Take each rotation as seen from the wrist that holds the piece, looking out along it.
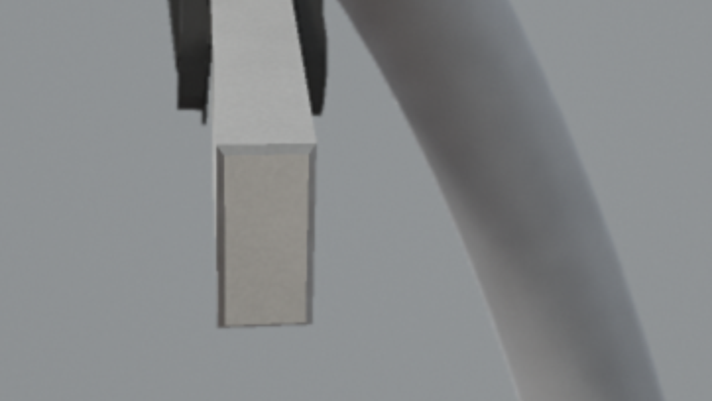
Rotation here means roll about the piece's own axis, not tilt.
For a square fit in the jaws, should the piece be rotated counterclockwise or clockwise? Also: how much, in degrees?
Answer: Counterclockwise, 4°
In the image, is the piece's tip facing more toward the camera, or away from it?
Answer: Toward
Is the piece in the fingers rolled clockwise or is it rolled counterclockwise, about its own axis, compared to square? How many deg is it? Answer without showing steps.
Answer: Clockwise, 4°
